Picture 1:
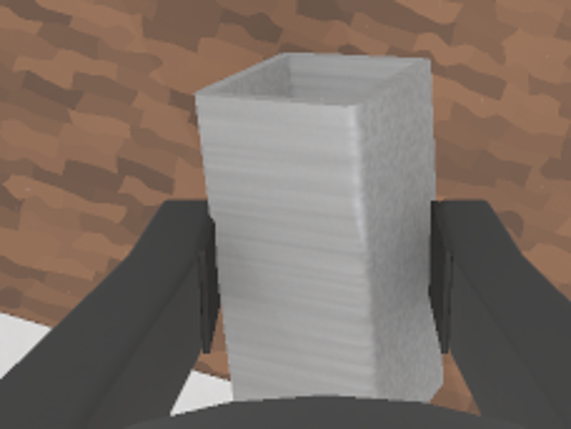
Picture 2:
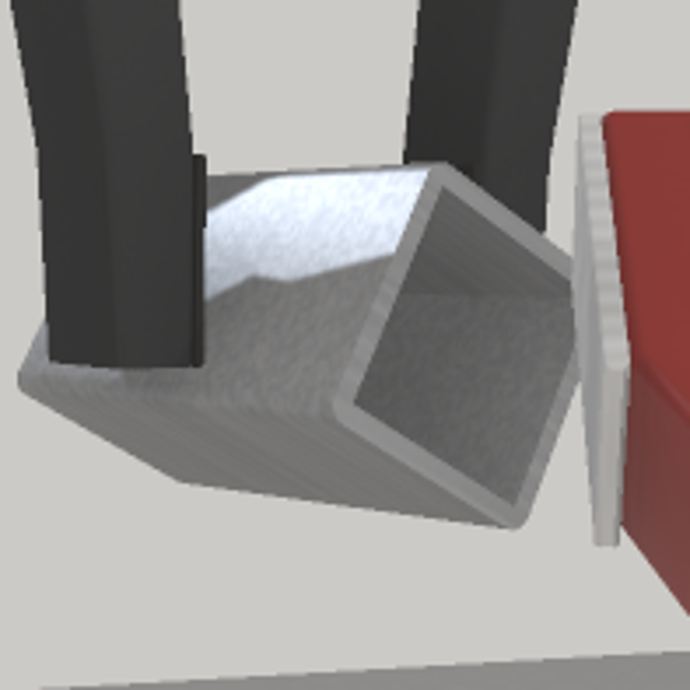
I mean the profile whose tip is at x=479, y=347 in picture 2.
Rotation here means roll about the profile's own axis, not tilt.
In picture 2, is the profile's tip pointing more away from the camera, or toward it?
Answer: toward
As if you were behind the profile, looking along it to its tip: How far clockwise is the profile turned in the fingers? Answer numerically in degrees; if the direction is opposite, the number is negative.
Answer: -28
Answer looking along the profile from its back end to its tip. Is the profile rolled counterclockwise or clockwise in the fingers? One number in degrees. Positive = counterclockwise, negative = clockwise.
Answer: 28
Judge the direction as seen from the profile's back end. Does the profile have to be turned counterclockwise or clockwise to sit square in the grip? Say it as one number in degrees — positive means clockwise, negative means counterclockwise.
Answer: 28
